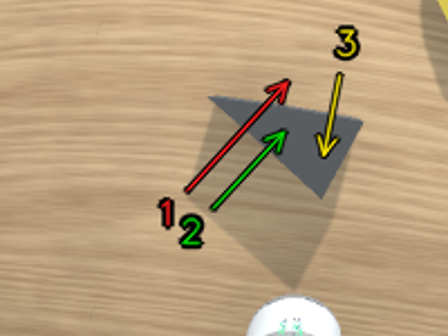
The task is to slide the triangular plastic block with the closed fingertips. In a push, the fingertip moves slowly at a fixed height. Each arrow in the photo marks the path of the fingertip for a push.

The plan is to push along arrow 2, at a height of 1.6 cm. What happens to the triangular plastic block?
It slides, and turns clockwise by about 25° (seen from above).
